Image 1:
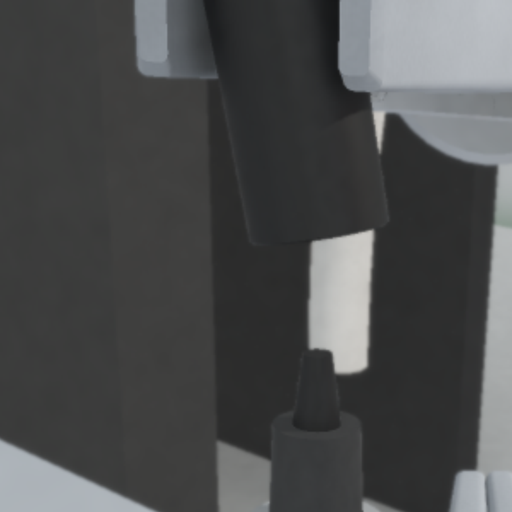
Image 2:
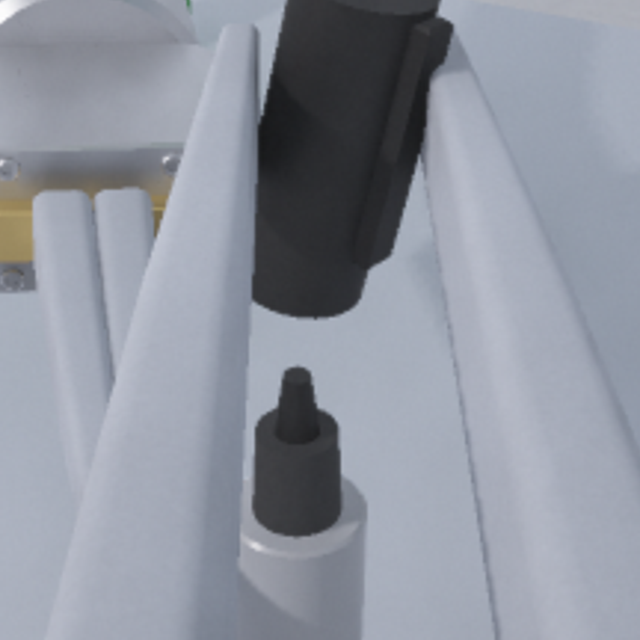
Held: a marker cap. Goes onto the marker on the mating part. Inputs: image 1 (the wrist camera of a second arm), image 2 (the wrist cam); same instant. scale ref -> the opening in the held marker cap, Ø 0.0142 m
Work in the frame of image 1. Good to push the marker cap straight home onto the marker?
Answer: Not yet. Tilt the marker cap's upper end 10 degrees to the right and 5 degrees toward the viewer, pivoting on its bottom. Then slide it straight on.
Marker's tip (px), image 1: [317, 352]
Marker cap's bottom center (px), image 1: [320, 232]
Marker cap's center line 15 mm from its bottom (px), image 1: [298, 107]
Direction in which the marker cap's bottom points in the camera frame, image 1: [0.13, 0.94, 0.32]
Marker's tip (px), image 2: [297, 375]
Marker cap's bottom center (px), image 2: [296, 279]
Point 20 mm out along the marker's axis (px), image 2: [297, 250]
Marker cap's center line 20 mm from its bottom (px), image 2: [328, 147]
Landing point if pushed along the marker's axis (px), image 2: [296, 375]
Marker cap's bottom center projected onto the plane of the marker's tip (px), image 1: [318, 352]

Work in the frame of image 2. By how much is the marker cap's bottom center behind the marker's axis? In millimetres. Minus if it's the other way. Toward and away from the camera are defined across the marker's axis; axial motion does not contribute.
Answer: 0.0
